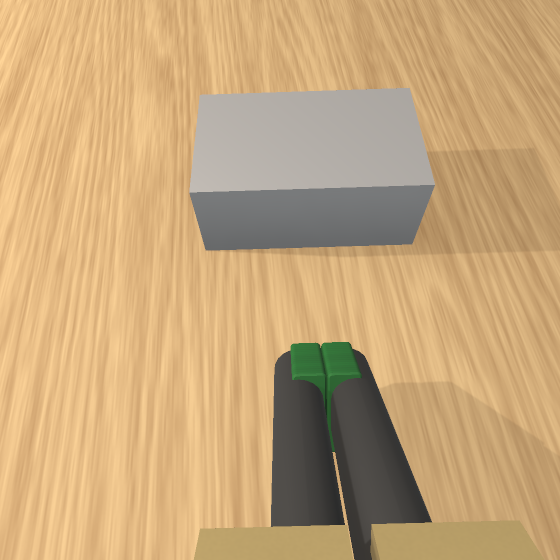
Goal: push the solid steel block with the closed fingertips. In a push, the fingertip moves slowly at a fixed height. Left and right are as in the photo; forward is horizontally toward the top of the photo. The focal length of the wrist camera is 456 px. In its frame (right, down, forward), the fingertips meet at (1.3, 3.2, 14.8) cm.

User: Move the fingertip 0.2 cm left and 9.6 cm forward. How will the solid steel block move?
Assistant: It slides along with almost no turn.

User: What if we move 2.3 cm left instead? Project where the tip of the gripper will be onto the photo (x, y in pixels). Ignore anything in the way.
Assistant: (248, 378)
